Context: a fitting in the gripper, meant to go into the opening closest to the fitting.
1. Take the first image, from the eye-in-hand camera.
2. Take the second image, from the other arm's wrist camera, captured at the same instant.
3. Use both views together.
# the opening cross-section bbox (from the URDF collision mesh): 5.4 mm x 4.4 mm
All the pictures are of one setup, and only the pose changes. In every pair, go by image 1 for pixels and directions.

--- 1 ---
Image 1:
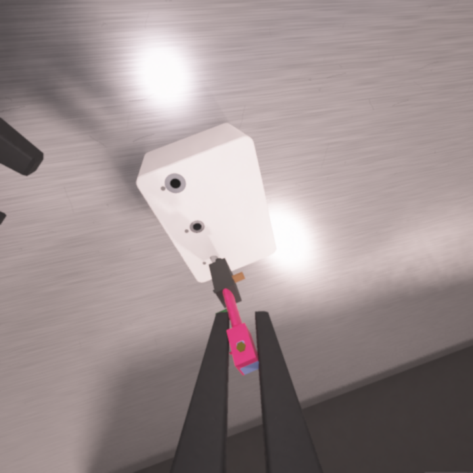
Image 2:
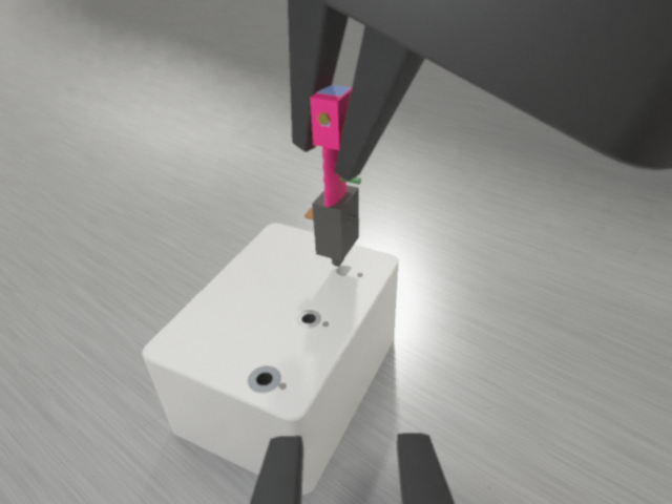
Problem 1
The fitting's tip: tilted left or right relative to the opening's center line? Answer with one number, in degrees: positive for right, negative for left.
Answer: 0

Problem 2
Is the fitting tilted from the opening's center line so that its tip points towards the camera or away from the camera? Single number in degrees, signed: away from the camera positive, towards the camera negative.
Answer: 0

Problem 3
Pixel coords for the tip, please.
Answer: (218, 260)

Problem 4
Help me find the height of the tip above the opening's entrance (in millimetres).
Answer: 2.1

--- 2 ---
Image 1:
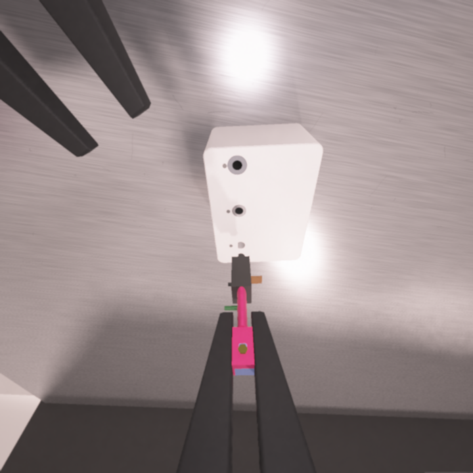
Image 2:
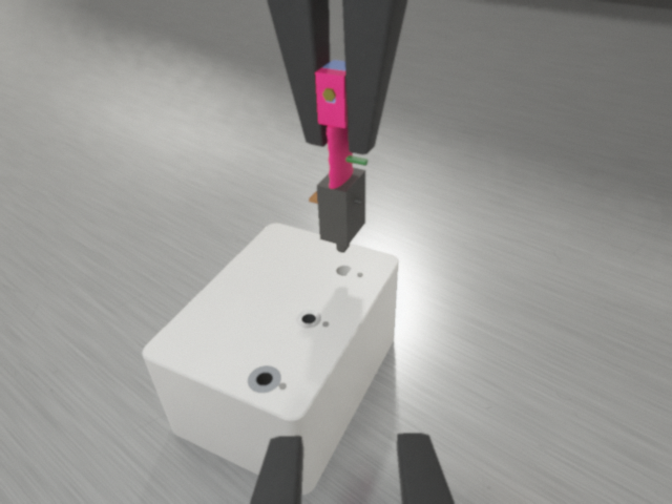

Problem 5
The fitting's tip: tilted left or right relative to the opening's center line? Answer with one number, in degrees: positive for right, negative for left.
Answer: 0

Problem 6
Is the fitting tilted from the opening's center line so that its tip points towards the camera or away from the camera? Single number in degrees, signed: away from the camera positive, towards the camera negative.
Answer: 0

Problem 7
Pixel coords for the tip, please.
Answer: (240, 256)

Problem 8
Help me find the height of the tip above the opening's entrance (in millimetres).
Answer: 9.0

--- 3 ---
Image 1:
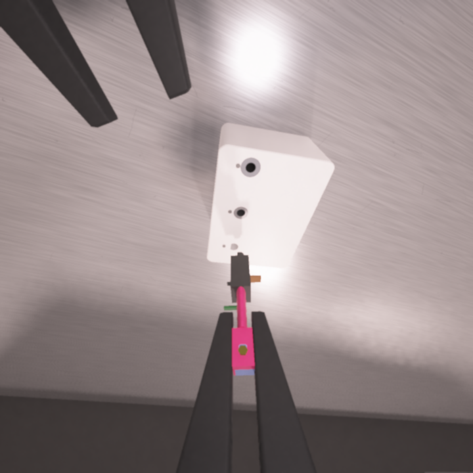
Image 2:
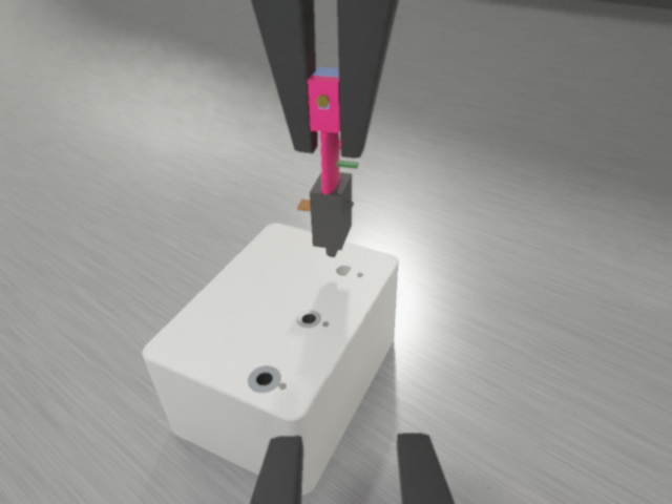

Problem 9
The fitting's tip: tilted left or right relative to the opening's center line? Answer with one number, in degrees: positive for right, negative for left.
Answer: 1

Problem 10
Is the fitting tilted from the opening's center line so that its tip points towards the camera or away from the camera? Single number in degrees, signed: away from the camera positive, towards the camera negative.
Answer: -1

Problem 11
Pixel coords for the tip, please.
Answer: (239, 254)

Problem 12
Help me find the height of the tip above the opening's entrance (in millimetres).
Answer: 7.1

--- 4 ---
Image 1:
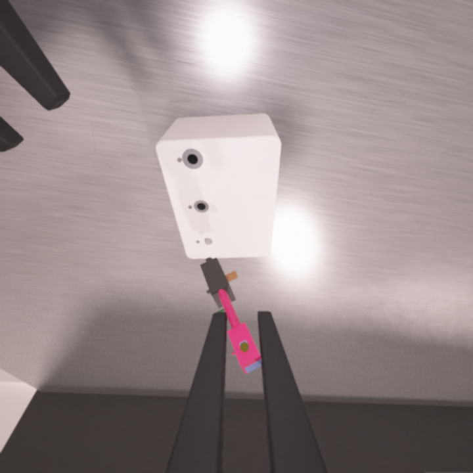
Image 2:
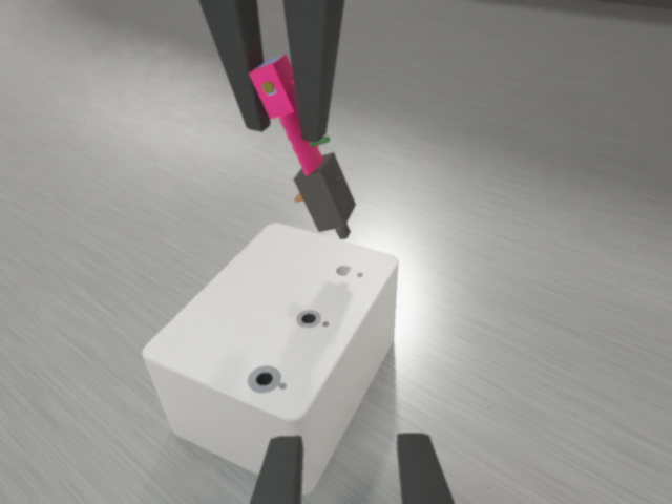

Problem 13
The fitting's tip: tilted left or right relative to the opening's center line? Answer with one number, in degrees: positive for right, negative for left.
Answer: -21

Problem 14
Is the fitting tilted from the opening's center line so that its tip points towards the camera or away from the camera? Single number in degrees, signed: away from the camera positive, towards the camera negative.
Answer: 7

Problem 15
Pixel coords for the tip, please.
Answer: (208, 260)

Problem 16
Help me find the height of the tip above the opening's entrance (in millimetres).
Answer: 11.0
